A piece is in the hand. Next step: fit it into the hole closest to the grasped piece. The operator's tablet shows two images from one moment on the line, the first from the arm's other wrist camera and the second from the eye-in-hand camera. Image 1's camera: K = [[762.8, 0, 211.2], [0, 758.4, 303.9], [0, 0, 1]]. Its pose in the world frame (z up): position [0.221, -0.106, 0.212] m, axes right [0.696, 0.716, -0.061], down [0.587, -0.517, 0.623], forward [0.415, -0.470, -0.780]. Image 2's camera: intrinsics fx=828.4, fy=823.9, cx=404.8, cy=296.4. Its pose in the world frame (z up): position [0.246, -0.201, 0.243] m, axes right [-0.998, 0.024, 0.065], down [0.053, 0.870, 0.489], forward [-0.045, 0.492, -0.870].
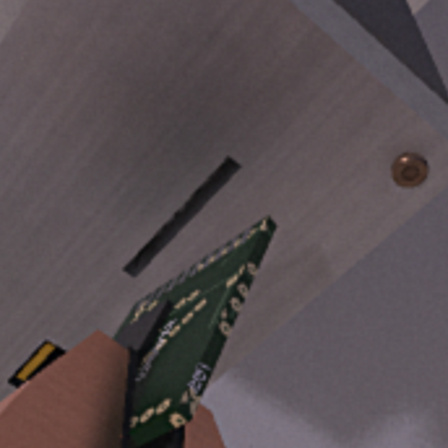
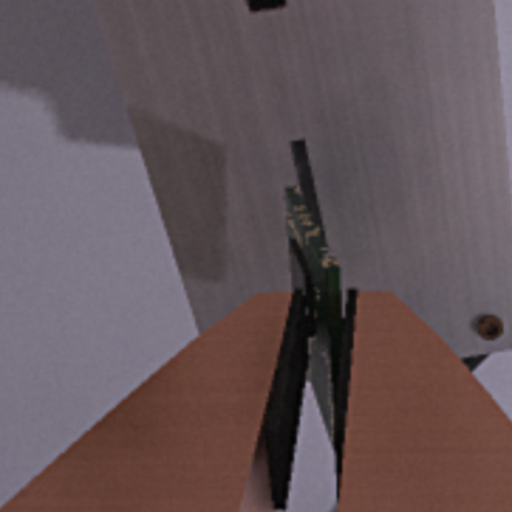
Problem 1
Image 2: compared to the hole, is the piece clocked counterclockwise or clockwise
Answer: clockwise
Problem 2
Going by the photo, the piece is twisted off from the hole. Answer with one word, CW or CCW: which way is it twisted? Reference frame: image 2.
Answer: CW
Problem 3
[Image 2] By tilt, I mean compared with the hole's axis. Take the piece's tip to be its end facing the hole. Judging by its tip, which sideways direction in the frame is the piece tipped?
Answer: Left
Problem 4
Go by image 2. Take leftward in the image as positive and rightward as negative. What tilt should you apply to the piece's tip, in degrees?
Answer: -10°
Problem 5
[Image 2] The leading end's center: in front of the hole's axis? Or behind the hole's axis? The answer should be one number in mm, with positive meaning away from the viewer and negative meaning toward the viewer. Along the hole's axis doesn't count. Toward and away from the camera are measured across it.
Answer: 3.4
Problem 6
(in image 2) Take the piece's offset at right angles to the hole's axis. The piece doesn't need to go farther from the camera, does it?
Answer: No, it doesn't.
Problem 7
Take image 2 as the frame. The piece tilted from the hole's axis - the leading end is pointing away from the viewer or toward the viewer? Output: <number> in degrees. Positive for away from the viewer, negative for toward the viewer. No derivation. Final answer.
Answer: 8
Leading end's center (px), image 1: (202, 266)
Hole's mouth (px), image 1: (178, 221)
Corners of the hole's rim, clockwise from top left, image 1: (228, 155), (242, 166), (134, 278), (121, 269)
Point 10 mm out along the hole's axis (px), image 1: (170, 264)
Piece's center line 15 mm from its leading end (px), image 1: (162, 337)
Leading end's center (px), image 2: (295, 264)
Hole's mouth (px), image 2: (313, 213)
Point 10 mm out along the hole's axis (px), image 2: (310, 241)
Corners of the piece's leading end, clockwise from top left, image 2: (283, 186), (295, 185), (306, 335), (295, 336)
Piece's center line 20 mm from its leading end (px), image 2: (318, 319)
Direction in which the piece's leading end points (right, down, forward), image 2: [-0.26, -0.37, 0.89]
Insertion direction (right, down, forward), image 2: [-0.07, -0.49, 0.87]
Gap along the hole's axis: 10.7 mm
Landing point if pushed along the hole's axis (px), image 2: (298, 232)
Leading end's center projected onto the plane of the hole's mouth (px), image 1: (207, 219)
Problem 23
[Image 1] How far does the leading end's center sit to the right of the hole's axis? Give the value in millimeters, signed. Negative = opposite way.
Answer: 3.8
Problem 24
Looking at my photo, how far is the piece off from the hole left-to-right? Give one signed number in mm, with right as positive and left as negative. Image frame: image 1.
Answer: +3.8 mm
